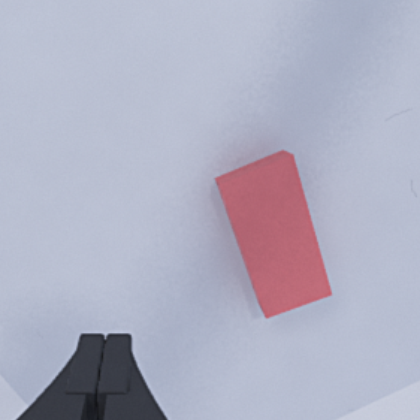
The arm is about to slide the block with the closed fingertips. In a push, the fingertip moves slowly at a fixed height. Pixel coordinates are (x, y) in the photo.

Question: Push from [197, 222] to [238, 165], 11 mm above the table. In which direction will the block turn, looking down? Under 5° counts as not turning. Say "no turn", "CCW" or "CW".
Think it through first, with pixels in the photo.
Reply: In the photo, it goes mostly up.
The center of mass is at [274, 237].
The push's line passes left of the center of mass.
Pushing up, left of the center of mass, turns it clockwise.
Answer: CW
